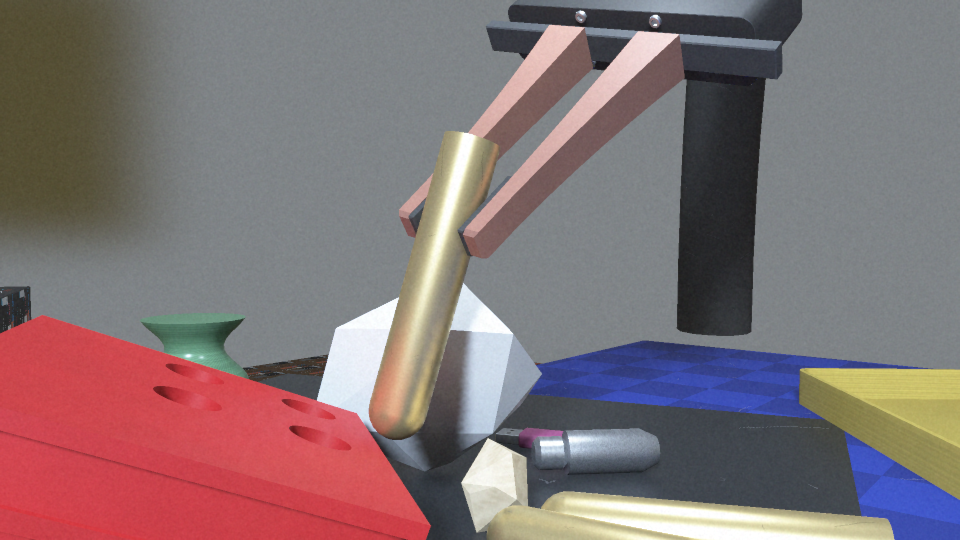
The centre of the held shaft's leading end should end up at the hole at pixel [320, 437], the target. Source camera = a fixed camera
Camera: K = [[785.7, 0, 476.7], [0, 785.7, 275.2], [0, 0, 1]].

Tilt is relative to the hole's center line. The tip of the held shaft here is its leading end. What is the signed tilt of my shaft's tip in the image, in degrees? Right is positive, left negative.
5°

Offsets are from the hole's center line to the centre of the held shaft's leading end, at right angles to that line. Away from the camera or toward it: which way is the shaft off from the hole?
away

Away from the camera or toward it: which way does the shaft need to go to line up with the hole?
toward

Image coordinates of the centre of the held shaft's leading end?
[390, 438]

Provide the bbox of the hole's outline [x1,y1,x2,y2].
[288, 425, 351, 450]

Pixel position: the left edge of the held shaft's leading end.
[384, 436]

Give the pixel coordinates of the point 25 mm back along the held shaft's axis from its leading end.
[410, 366]

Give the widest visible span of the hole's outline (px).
66

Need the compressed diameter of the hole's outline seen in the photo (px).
14

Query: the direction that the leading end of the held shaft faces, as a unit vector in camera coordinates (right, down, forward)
[-0.27, 0.96, -0.02]

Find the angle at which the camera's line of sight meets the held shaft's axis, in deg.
78

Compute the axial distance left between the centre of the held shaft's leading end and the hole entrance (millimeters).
2.8

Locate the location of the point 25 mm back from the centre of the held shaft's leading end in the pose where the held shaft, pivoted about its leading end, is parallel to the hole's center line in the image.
[416, 367]

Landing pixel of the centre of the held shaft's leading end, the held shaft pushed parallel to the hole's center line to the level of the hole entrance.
[387, 446]

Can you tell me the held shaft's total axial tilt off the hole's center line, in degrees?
5
